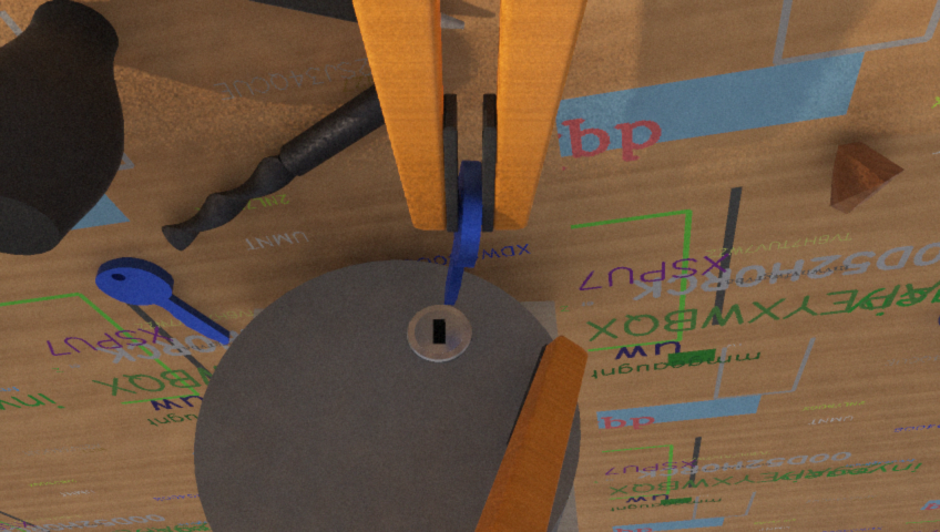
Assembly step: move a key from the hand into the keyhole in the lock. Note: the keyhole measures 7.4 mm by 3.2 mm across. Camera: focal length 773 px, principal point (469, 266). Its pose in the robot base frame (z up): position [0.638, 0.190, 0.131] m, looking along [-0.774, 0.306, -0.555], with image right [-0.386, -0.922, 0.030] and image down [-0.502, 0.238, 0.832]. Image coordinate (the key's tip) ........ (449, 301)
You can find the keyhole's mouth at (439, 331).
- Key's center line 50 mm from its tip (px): (471, 194)
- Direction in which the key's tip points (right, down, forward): [-0.11, 0.45, 0.88]
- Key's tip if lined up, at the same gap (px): (438, 313)
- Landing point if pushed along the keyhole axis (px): (450, 319)
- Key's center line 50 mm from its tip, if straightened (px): (443, 170)

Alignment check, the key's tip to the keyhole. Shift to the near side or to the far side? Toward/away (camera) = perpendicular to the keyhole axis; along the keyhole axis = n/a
Near side

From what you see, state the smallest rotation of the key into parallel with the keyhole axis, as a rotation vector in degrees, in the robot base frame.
[3, 6, 6]

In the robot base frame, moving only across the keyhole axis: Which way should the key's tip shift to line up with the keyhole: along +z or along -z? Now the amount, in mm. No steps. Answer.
+z, 3.6 mm

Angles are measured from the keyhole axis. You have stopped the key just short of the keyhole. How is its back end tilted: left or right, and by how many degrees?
Right, 6°

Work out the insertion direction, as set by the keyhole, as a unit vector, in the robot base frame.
[-0.92, 0.39, 0.00]

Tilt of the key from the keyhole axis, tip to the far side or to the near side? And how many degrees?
Far side, 7 deg

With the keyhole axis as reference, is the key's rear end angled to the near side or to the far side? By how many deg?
Near side, 7 deg

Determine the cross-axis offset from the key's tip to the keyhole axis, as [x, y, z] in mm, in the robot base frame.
[1.1, 2.7, 3.6]
